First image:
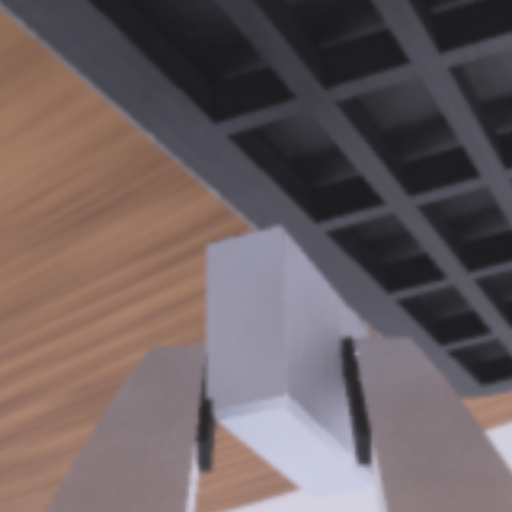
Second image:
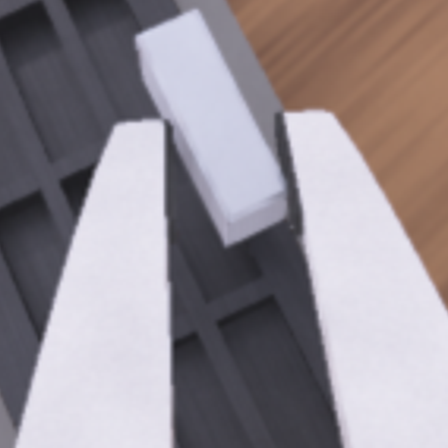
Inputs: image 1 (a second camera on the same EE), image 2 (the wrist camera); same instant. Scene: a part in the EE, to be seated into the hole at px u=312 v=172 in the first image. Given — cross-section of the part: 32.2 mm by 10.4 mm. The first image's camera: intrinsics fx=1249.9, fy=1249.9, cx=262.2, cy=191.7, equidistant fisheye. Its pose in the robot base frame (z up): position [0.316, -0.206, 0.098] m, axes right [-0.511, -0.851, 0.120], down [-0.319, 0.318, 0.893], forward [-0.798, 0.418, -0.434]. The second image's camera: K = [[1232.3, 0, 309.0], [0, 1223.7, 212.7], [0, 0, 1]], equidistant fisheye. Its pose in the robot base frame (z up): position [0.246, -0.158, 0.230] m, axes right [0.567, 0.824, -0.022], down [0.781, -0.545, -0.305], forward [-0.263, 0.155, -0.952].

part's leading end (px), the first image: [292, 285]
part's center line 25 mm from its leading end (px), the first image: [300, 456]
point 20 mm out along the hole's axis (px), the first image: [333, 308]
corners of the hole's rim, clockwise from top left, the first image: [226, 135], [308, 110], [386, 204], [316, 224]
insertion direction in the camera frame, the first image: [-0.12, -0.89, 0.43]
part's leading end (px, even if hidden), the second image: [211, 149]
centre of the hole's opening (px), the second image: [195, 209]
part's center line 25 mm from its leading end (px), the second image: [212, 112]
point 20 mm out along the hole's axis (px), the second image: [182, 172]
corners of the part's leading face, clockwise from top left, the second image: [150, 82], [195, 61], [274, 218], [228, 240]
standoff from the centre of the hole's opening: 13.9 mm
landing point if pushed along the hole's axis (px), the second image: [219, 176]
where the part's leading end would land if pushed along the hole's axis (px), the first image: [279, 194]
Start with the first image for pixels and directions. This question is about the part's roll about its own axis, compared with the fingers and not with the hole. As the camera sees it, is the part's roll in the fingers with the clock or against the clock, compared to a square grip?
against the clock
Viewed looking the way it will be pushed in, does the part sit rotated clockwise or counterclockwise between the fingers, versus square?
counterclockwise
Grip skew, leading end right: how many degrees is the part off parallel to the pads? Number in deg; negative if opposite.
0
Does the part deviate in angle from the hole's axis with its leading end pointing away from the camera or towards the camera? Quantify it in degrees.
away, 9°
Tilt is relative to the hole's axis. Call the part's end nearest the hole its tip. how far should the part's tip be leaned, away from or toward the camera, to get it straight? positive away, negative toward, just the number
-9°
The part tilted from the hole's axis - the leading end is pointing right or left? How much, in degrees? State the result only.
right, 5°
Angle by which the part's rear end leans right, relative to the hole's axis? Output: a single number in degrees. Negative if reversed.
-5
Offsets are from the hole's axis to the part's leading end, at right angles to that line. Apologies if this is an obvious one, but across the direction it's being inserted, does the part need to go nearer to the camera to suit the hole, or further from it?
nearer
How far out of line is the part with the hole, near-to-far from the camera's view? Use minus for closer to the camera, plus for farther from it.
+5.5 mm
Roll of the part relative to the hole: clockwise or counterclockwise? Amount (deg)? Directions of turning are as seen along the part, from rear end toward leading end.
counterclockwise, 1°
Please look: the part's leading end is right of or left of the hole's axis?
left
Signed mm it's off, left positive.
5.0 mm
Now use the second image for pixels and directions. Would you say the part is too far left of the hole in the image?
No
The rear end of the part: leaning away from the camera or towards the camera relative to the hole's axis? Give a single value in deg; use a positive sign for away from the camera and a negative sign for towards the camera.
-9
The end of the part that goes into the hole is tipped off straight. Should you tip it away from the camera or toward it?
toward
